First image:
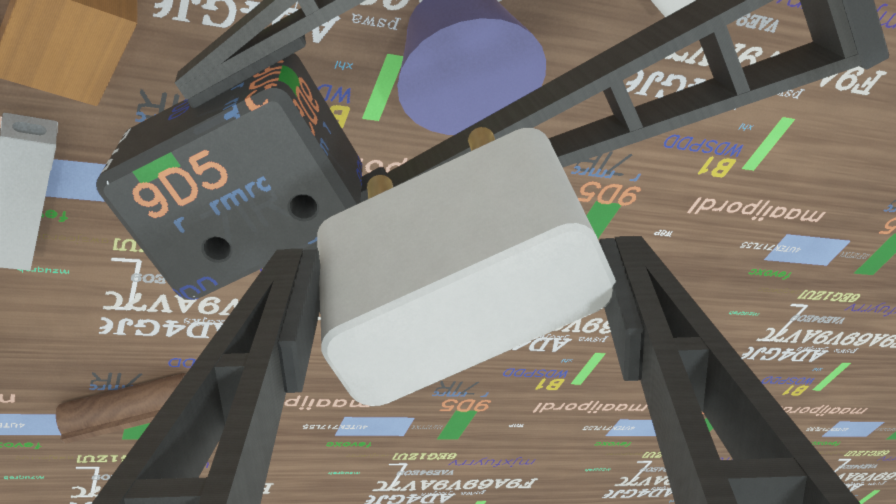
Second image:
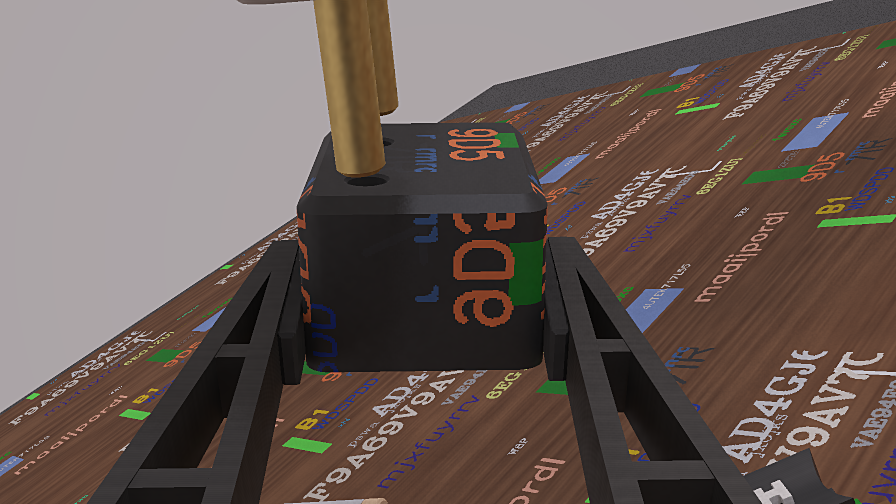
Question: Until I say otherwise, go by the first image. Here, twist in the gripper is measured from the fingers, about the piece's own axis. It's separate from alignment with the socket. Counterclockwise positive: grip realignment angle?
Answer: -22°
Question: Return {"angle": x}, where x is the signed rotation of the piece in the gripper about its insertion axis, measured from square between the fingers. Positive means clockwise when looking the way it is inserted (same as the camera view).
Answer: {"angle": -22}
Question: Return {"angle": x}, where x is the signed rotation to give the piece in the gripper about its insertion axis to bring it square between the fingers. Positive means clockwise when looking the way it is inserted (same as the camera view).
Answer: {"angle": 22}
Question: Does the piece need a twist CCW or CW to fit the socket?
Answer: It needs a 2° twist CCW.
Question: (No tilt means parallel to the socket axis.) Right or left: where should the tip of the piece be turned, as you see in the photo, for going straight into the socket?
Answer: right
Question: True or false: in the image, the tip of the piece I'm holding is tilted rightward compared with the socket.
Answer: False
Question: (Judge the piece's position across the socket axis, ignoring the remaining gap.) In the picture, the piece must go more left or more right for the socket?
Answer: More left
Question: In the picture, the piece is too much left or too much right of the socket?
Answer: Too much right
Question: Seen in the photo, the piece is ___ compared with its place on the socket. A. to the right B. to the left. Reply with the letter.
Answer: A
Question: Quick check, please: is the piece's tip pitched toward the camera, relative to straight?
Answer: Yes
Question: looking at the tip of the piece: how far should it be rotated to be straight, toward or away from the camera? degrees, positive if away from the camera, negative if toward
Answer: +2°
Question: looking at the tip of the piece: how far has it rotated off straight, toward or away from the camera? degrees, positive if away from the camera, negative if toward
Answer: -2°
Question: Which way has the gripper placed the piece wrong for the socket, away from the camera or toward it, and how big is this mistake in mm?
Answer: Toward the camera, 23.0 mm.
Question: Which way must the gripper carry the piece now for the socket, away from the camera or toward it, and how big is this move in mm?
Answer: Away from the camera, 23.0 mm.
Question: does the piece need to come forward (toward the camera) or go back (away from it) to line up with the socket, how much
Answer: back, 23.0 mm
